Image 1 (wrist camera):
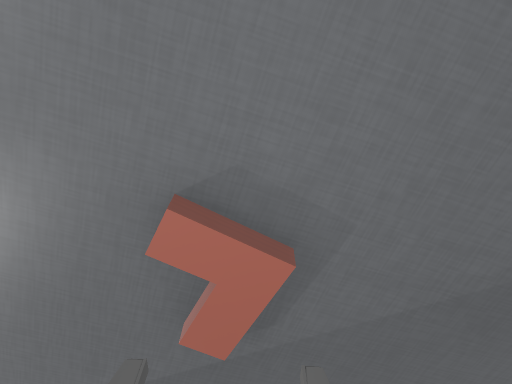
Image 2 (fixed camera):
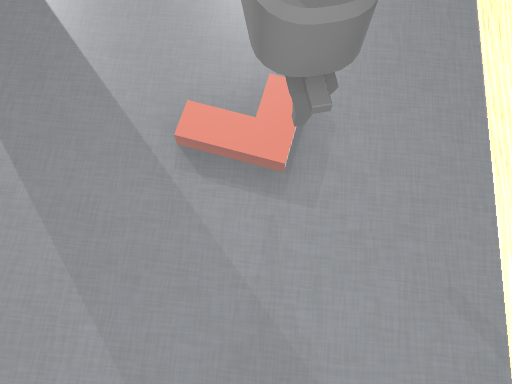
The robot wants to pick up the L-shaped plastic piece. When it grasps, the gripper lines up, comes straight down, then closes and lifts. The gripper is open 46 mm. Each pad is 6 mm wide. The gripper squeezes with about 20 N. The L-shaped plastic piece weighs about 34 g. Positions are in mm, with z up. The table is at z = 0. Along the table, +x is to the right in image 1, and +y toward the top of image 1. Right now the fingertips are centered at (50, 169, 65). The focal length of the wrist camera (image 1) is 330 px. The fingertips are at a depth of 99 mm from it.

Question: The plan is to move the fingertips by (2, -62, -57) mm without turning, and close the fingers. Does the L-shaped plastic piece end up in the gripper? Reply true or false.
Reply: false

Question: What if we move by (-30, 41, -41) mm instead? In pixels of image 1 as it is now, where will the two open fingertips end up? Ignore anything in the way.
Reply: (83, 181) and (212, 187)
